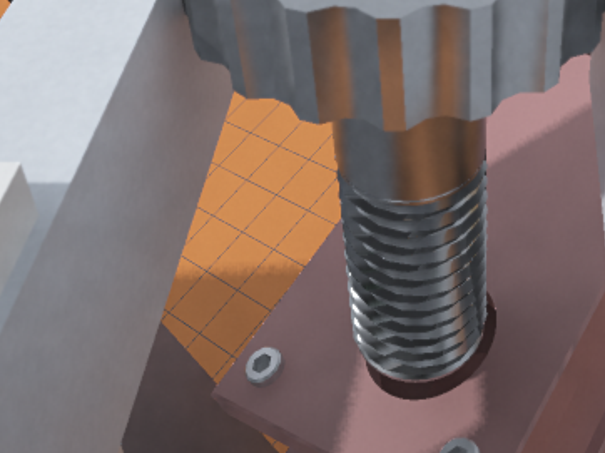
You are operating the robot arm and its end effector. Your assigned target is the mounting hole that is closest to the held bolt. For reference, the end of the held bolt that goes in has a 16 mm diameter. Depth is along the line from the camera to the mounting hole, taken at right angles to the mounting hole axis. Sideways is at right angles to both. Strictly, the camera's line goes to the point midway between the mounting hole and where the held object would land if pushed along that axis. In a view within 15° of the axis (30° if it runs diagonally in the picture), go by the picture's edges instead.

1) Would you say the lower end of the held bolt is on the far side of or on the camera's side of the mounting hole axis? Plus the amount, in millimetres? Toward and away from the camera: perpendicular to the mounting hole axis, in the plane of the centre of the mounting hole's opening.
camera's side, 1 mm

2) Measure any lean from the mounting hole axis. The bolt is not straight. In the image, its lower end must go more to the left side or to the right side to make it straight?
right

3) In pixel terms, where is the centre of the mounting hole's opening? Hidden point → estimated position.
(430, 332)

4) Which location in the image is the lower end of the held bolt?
(419, 326)

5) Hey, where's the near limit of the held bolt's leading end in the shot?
(447, 373)

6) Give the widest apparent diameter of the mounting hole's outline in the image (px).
145 px

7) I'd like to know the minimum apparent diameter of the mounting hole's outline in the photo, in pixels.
112 px

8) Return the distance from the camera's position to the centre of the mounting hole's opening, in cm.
13.3 cm

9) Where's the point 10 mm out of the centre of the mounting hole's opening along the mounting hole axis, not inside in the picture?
(401, 286)

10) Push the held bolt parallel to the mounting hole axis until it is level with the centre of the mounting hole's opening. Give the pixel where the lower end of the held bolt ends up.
(429, 341)

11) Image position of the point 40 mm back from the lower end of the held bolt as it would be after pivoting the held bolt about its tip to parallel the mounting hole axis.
(278, 100)

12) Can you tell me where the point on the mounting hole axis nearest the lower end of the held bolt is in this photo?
(420, 317)

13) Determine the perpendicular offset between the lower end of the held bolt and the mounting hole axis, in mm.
1 mm
